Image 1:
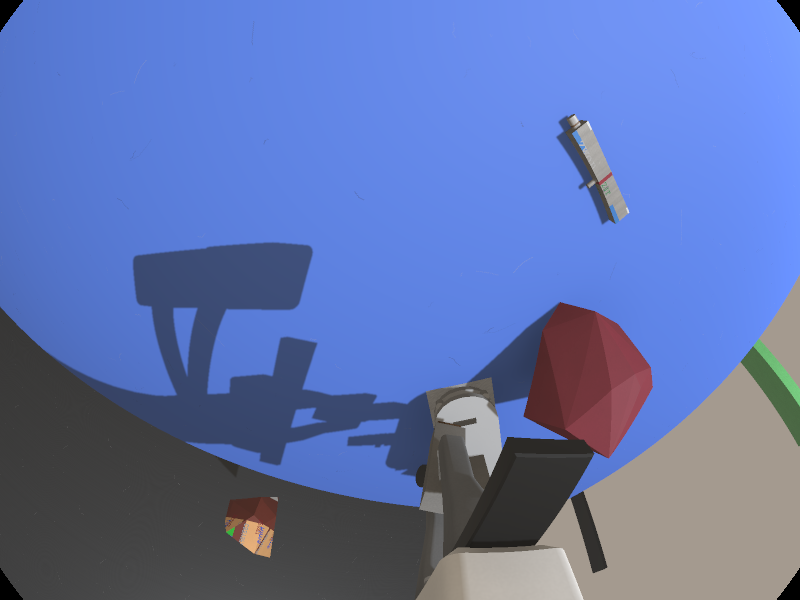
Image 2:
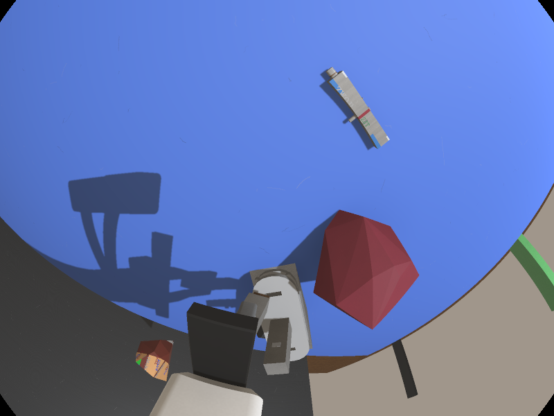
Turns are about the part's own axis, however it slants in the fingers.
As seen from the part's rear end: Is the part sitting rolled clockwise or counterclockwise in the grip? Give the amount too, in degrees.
Counterclockwise, 1 degree
